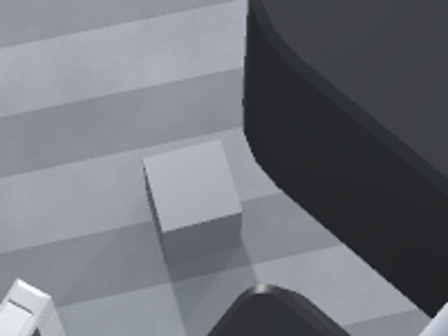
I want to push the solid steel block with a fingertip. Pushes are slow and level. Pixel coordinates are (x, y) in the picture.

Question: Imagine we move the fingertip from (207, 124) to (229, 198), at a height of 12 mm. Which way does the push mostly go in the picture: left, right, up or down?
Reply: down

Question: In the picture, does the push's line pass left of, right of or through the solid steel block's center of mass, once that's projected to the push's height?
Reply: Right of it

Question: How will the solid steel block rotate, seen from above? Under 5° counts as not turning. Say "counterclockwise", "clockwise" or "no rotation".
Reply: clockwise
